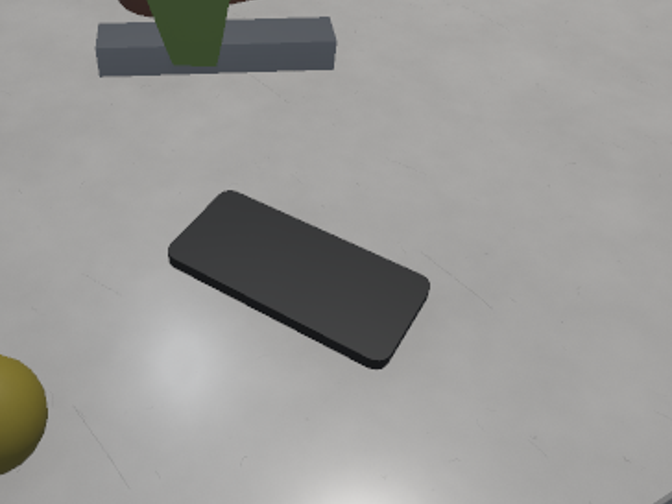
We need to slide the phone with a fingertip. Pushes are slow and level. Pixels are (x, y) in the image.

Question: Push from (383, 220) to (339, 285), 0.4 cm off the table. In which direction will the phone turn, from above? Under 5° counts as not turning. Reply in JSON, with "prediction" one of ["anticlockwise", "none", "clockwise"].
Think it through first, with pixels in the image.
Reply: In the image, it goes mostly down.
The center of mass is at (295, 271).
The push's line passes right of the center of mass.
Pushing down, right of the center of mass, turns it clockwise.
Answer: {"prediction": "clockwise"}
